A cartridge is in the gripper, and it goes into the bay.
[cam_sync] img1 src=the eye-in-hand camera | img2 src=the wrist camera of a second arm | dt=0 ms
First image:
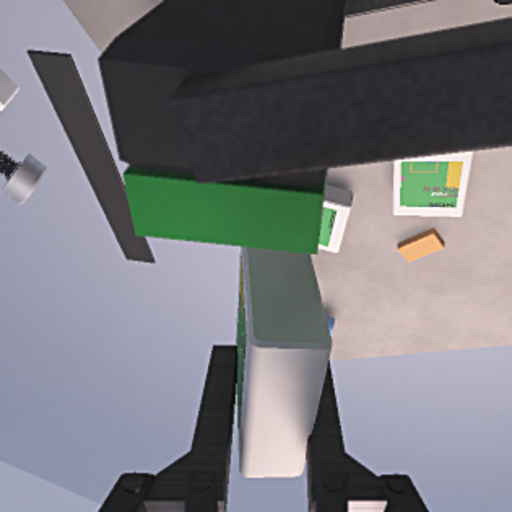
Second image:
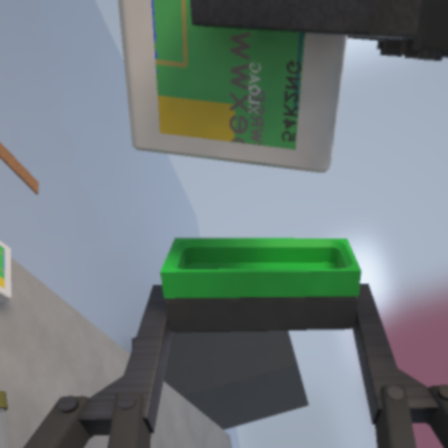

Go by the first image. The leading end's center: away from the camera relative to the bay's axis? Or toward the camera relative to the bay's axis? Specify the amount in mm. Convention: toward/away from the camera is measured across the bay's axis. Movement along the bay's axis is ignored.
6.6 mm away
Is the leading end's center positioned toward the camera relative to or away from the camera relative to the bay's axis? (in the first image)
away
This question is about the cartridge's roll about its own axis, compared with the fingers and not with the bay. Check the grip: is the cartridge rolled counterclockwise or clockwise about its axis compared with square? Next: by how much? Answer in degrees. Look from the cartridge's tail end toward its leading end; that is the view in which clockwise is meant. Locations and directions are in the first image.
5° clockwise
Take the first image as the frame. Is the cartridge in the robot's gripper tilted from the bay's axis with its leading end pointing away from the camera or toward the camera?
away
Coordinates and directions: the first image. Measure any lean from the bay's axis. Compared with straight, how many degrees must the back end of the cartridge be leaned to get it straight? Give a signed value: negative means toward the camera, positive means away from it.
+3°
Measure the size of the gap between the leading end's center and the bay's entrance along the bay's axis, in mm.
31.5
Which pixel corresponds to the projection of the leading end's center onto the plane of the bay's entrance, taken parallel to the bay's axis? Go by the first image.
[286, 141]
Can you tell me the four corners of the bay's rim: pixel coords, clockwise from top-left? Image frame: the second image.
[183, 241], [338, 242], [348, 265], [174, 266]
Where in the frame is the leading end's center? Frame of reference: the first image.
[281, 274]
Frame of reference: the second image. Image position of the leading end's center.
[235, 157]
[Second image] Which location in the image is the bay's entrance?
[262, 253]
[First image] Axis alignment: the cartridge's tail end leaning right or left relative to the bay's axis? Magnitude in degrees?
4° left
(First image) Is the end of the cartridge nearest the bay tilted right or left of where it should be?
right
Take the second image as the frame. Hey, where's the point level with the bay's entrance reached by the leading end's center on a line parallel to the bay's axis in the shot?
[240, 259]
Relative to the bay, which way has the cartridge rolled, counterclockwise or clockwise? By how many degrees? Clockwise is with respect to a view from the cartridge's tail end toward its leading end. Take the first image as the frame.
12° clockwise
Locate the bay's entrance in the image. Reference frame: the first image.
[258, 154]
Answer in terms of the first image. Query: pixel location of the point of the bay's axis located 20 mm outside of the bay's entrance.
[259, 247]
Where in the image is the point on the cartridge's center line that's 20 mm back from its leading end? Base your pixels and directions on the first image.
[274, 337]
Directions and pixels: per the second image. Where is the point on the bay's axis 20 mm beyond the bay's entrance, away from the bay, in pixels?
[261, 193]
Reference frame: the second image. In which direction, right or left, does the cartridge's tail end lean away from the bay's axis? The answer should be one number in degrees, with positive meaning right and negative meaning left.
4
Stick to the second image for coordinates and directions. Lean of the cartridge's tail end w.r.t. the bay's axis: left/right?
right
